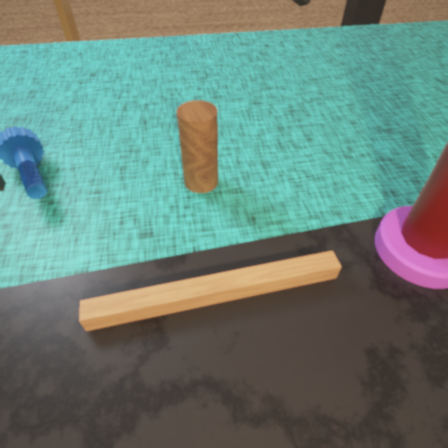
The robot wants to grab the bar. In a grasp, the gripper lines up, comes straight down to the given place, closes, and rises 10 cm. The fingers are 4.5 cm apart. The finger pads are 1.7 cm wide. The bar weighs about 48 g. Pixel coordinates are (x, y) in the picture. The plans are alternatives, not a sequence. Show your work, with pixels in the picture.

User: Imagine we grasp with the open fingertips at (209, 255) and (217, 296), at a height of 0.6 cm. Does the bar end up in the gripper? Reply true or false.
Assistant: Way in: a finger hits the bar at (226, 288).
Answer: false

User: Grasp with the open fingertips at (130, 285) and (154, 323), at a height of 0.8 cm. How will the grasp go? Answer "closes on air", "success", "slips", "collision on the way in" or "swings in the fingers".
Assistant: Way in: clear.
The fingers overlap it by 1.1 cm from their tips.
They meet a corner or a slope.
That's too steep for friction to hold.
Answer: slips
